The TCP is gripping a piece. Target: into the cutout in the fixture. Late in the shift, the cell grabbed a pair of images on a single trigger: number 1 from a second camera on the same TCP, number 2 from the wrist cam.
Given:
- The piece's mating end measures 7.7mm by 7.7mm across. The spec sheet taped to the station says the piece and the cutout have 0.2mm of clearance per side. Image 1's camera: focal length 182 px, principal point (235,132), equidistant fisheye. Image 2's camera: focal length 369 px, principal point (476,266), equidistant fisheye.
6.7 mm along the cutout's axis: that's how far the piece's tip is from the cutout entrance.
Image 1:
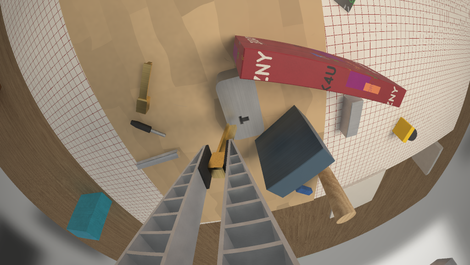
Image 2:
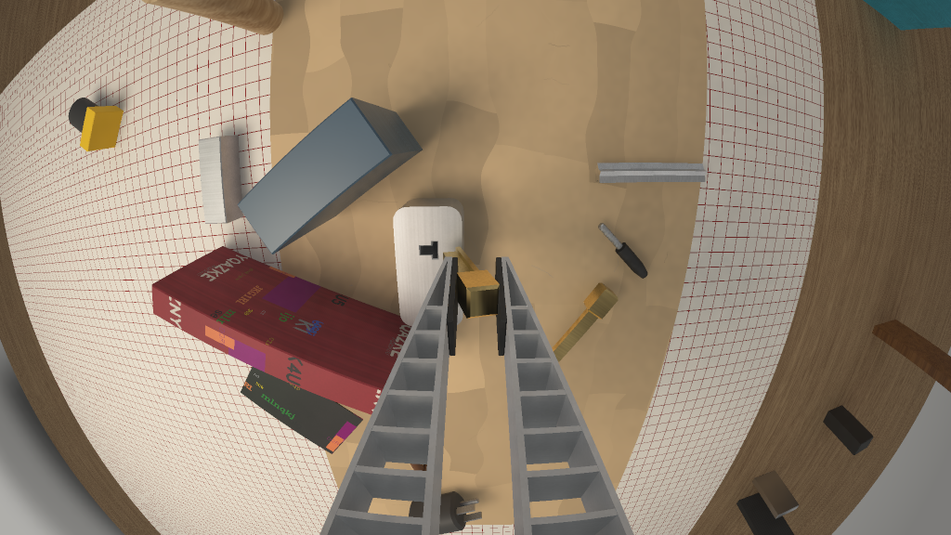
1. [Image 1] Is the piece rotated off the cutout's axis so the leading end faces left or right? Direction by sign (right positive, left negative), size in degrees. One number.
15

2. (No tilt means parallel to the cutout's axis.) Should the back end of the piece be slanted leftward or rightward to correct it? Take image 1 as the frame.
It should be slanted rightward.

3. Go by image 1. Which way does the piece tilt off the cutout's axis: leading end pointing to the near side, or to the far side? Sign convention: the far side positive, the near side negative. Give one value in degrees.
-2

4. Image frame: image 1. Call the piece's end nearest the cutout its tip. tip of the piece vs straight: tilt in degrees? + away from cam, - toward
-2°

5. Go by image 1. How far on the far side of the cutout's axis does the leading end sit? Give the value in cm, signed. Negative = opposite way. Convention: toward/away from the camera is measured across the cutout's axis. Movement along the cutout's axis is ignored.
0.1

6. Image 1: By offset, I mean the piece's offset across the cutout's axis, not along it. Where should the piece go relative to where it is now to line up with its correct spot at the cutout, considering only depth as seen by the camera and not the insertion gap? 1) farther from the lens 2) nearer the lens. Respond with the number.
2
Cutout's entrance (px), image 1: (244,119)
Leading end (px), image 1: (232,126)
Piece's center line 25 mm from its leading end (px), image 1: (225,147)
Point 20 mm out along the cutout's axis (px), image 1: (247,133)
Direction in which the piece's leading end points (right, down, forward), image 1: [0.19, -0.63, 0.76]
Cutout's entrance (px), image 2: (428,250)
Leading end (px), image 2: (451,255)
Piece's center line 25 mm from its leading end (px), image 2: (464,275)
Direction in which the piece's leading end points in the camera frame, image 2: [-0.26, -0.32, 0.91]
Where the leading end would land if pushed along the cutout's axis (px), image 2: (452,251)
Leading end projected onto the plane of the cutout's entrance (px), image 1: (231,122)
